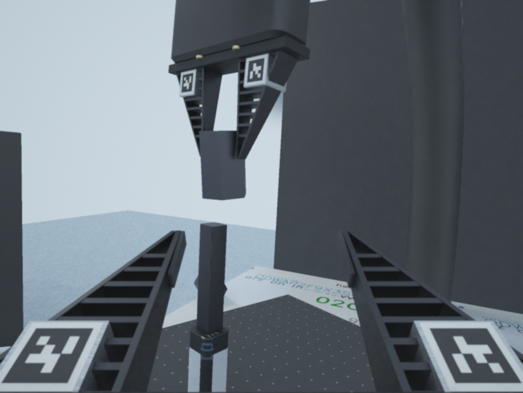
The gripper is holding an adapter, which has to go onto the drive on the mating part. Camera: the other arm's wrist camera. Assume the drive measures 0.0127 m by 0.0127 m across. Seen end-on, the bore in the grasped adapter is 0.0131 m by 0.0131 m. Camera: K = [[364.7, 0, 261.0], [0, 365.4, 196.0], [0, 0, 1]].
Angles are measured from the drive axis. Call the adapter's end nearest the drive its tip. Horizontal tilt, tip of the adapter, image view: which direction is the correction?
Left

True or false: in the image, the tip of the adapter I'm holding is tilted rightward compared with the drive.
True

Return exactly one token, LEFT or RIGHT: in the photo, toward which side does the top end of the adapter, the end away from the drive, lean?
LEFT

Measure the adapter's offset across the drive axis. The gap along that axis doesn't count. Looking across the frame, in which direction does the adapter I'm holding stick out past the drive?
To the right.

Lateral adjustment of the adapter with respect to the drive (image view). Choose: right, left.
Left

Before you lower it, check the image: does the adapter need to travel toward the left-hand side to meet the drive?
Yes

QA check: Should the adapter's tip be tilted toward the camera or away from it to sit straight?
The tip should be tilted 3.7° toward the camera.

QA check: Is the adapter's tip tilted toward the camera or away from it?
The tip is tilted 3.7° away from the camera.
